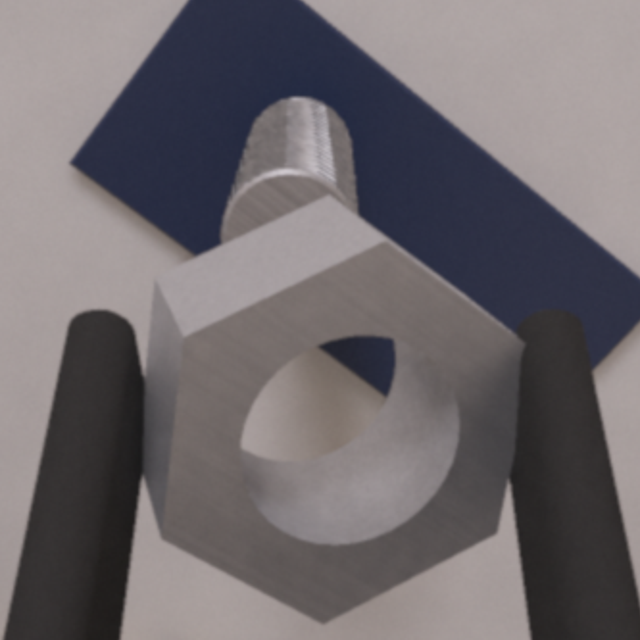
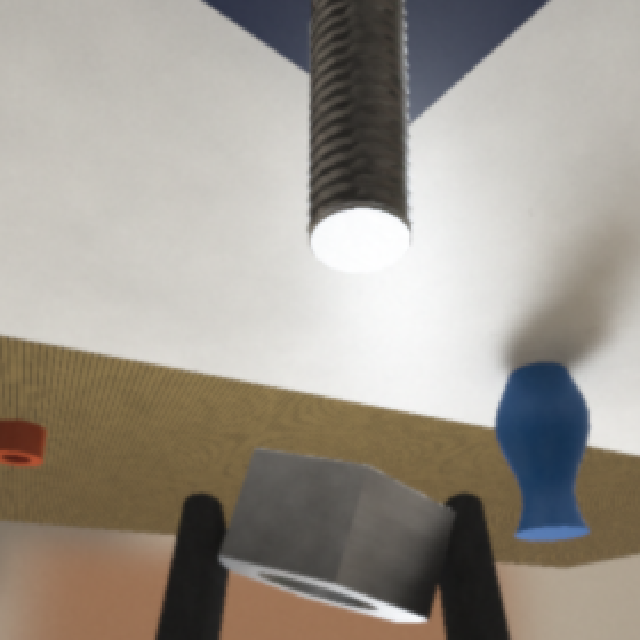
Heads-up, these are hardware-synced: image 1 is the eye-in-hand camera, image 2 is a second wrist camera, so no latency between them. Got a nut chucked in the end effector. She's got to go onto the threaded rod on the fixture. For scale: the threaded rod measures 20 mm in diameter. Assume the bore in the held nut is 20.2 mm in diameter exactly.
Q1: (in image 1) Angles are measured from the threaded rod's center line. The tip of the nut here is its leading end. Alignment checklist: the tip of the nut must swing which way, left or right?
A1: right
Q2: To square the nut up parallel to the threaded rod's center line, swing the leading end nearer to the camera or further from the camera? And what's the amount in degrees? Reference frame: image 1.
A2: 2 degrees nearer
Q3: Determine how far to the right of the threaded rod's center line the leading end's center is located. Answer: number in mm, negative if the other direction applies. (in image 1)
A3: +2.7
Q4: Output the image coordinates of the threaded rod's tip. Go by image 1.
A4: (289, 236)
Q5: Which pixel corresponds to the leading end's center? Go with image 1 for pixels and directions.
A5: (302, 371)
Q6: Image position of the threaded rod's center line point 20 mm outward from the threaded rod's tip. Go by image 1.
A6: (285, 282)
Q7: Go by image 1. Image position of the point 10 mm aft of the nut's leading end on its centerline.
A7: (330, 411)
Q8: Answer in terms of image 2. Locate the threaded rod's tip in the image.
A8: (360, 242)
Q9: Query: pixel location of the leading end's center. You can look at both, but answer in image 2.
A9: (347, 492)
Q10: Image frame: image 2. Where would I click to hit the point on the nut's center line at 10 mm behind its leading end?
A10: (330, 550)
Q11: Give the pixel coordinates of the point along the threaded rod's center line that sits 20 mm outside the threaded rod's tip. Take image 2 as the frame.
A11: (361, 341)
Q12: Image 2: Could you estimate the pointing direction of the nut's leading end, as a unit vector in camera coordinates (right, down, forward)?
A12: [0.28, -0.93, 0.24]
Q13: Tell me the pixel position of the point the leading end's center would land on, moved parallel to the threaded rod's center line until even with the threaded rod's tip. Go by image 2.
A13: (345, 242)
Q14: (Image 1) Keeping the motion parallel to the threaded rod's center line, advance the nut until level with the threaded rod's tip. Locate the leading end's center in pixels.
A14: (308, 237)
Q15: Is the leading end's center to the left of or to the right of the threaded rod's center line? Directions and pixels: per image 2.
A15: Left
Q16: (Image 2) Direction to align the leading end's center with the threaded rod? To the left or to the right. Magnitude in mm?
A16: 2.7 mm right
